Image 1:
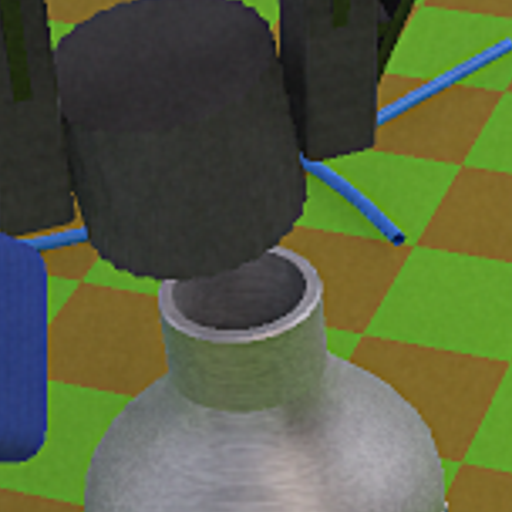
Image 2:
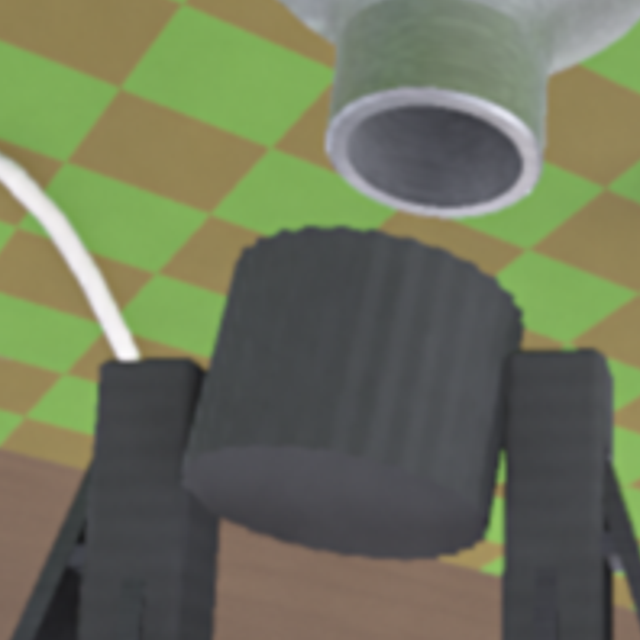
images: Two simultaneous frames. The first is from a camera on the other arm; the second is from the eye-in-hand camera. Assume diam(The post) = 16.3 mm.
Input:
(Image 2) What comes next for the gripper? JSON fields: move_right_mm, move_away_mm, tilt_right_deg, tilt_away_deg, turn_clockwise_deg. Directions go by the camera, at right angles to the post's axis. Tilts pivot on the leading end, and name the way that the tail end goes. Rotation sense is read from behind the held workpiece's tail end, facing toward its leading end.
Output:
{"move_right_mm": 2.9, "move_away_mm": -2.3, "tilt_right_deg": 6, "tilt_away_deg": -3, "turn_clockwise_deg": 0}
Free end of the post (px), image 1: [239, 289]
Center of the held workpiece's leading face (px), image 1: [196, 206]
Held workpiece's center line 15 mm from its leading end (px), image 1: [161, 75]
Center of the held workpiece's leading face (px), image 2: [382, 301]
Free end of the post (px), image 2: [435, 159]
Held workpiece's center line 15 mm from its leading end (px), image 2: [342, 485]
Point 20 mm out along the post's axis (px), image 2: [416, 388]
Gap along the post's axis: 12 mm
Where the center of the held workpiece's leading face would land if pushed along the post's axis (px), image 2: [394, 171]
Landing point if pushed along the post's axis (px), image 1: [210, 306]
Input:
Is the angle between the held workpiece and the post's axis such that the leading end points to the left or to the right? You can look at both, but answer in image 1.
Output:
Right
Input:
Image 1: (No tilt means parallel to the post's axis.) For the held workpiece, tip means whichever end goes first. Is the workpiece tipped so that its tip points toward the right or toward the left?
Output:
Its tip points toward the right.
